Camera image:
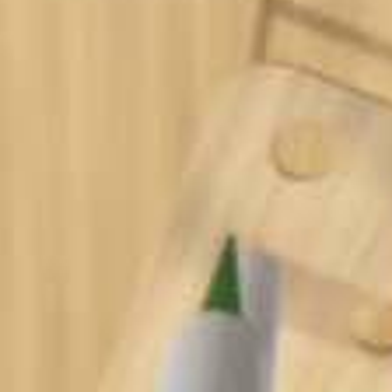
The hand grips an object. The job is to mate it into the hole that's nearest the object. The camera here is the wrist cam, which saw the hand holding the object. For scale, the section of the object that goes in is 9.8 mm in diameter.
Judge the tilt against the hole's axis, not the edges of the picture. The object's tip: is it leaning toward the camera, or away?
away
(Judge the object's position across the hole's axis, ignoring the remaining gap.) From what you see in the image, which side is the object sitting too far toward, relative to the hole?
The left
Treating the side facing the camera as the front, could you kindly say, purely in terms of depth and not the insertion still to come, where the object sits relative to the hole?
Behind it
